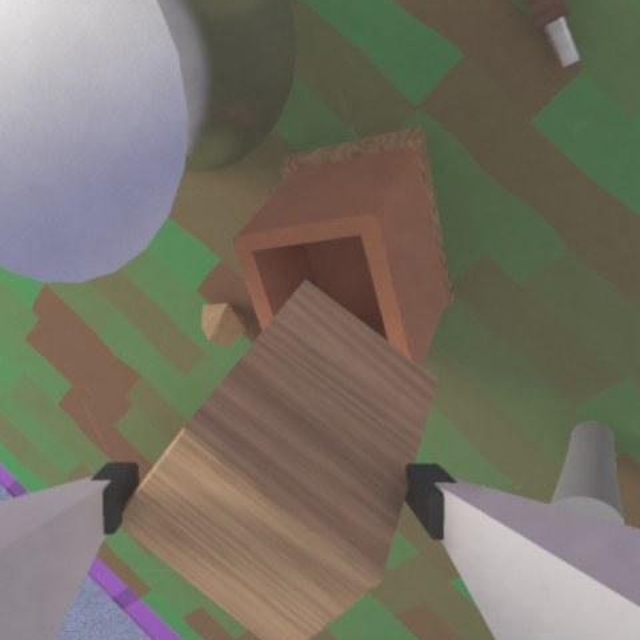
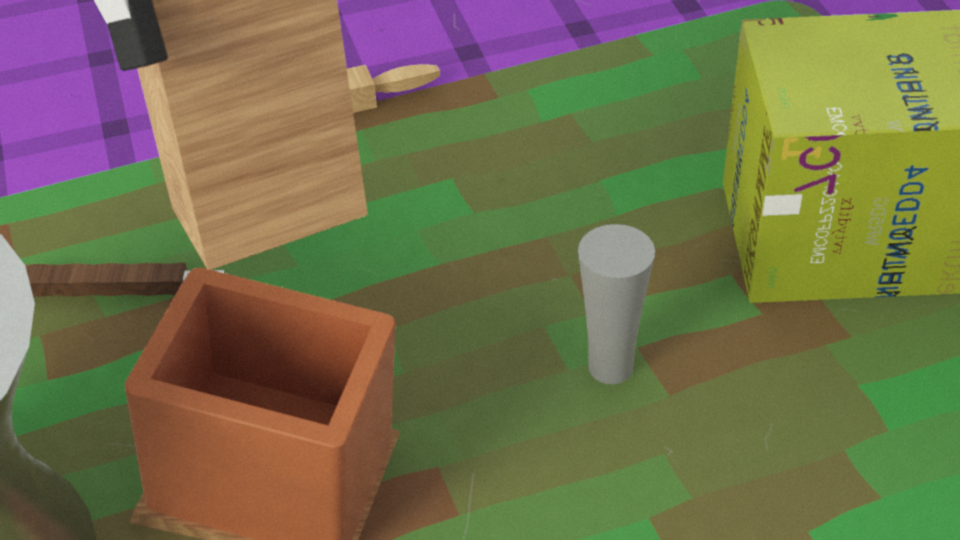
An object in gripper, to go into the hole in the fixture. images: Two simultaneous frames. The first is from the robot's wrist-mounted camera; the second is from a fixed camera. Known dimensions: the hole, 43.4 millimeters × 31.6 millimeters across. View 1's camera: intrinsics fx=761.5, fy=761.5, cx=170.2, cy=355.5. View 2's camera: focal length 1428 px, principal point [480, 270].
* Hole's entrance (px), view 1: [324, 312]
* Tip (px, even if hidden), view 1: [338, 365]
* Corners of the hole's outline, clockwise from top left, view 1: [251, 250], [360, 234], [396, 373], [293, 377]
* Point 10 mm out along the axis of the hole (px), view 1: [313, 331]
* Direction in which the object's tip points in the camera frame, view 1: [0.41, -0.40, 0.82]
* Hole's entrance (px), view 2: [263, 351]
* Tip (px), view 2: [269, 213]
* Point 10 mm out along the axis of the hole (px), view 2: [261, 324]
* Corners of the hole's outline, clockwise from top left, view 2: [203, 283], [371, 326], [328, 425], [150, 378]
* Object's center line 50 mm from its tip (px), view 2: [231, 19]
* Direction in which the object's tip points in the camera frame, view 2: [0.06, 0.77, 0.64]
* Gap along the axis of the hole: 32 mm
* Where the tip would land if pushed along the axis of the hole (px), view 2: [274, 306]
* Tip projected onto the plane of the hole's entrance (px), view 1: [371, 299]

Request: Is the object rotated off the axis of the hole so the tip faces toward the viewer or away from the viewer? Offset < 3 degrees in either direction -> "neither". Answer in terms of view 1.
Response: Away

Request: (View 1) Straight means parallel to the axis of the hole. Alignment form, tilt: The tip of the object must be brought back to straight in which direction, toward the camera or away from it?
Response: The tip must be brought back 10° toward the camera.

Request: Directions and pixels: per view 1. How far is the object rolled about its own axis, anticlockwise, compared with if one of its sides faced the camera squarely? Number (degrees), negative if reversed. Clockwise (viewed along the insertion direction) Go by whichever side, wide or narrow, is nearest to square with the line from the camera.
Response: -11

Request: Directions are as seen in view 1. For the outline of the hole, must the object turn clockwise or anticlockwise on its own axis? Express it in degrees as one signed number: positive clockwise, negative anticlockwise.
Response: 42

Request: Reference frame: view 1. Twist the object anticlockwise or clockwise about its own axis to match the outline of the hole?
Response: Clockwise

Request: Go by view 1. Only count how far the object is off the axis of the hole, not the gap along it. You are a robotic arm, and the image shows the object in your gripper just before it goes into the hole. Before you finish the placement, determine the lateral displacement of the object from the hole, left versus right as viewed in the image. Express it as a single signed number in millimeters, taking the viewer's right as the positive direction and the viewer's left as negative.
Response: +10 mm

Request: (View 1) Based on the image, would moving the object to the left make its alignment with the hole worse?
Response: No

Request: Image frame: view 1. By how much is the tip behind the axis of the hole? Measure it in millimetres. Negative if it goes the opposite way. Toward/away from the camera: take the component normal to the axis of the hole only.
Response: -11

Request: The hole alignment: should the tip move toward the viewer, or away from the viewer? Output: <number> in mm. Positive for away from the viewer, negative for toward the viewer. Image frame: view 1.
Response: 11

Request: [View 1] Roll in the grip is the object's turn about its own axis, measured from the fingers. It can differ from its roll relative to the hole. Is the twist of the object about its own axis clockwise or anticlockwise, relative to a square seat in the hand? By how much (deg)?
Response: Clockwise, 35 degrees

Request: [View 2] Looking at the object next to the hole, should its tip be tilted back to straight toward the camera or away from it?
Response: Its tip should be tilted back away from the camera.

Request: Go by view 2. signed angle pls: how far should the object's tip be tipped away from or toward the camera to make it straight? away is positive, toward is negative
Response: +8°
